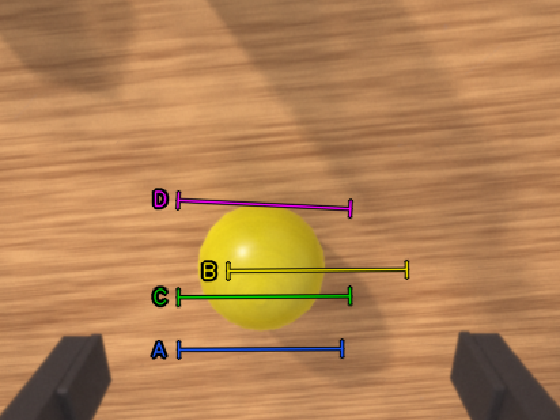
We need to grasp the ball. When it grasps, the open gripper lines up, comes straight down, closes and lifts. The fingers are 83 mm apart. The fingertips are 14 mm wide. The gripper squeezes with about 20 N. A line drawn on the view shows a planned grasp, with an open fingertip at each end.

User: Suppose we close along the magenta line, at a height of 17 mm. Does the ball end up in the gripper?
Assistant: No.
